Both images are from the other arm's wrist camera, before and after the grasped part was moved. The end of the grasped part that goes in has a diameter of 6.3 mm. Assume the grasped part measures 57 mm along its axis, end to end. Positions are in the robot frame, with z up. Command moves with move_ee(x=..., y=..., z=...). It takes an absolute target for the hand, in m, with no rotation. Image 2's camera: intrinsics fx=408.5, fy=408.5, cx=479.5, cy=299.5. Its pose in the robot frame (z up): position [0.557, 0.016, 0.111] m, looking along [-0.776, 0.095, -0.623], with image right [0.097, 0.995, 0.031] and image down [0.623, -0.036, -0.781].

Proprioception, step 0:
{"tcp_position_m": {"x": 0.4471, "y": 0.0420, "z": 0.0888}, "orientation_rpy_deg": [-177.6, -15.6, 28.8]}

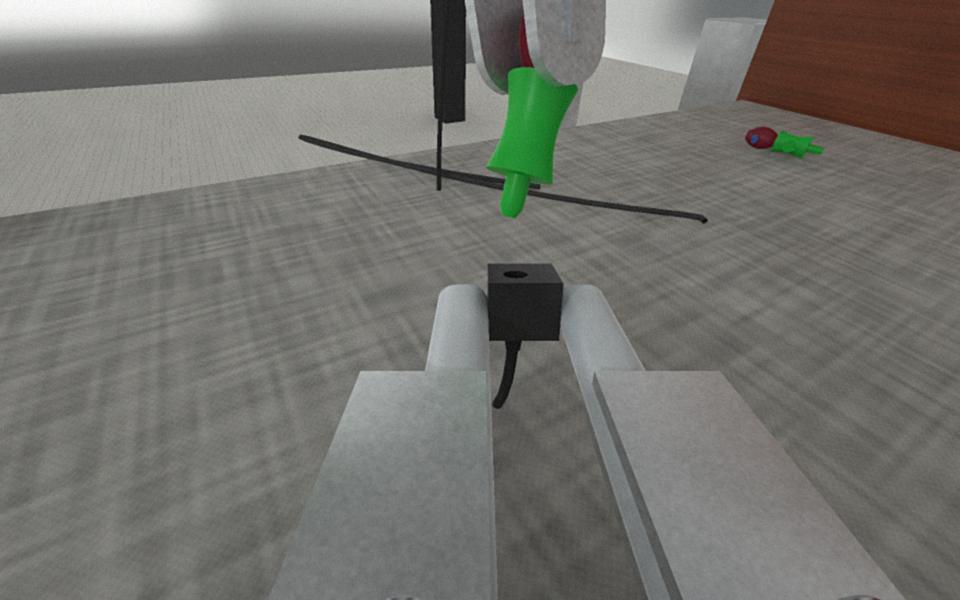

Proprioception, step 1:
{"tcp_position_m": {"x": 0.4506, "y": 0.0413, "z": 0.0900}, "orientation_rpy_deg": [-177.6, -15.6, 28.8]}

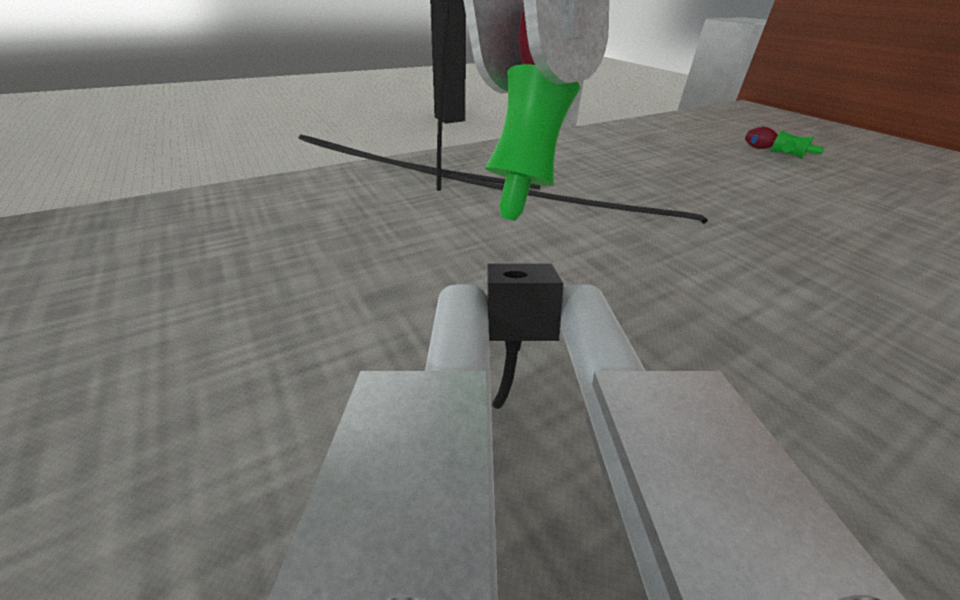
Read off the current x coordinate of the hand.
0.4506
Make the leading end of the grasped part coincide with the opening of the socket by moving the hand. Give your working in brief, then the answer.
Now at {"x": 0.4506, "y": 0.0413, "z": 0.0900}
Move by {"x": 0.0058, "y": 0.0019, "z": -0.0130}
x: 0.4506 + 0.0058 = 0.4564
y: 0.0413 + 0.0019 = 0.0432
z: 0.0900 - 0.0130 = 0.0770
So: move_ee(x=0.4564, y=0.0432, z=0.0770)
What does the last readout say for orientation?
[-177.6, -15.6, 28.8]
